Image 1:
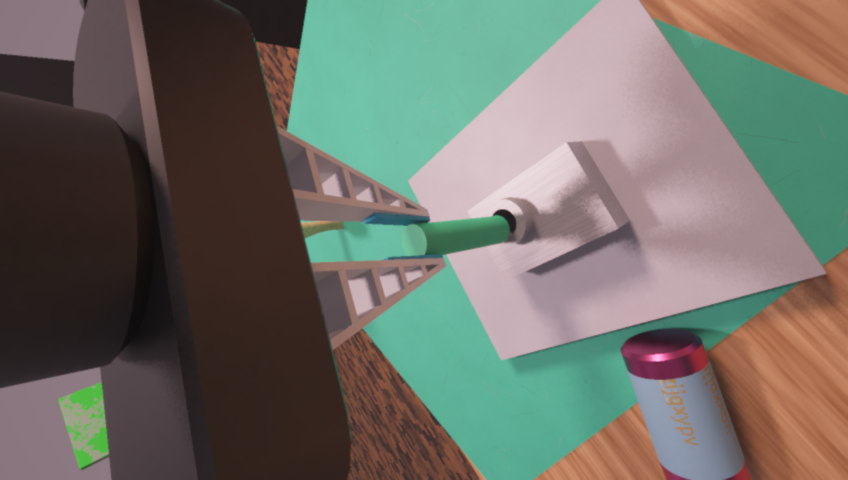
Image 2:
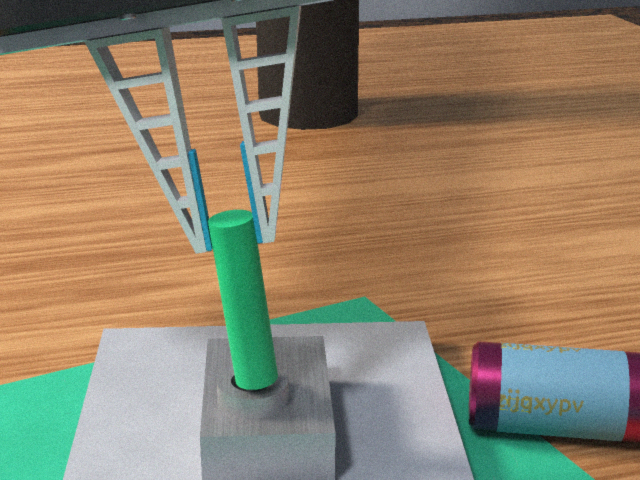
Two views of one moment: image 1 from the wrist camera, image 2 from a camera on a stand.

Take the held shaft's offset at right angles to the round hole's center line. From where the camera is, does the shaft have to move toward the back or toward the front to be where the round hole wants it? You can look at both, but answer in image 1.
front
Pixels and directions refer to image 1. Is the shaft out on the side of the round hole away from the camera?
Yes
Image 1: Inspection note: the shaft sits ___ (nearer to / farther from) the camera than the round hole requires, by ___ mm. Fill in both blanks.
Farther from, 3 mm
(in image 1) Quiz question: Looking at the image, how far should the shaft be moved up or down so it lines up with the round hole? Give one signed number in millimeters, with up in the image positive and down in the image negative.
+2 mm
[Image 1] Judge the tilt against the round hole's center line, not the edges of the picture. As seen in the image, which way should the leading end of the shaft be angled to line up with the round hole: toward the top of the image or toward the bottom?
top
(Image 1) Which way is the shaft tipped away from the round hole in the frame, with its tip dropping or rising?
dropping
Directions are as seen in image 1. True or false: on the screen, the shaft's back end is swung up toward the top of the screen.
True
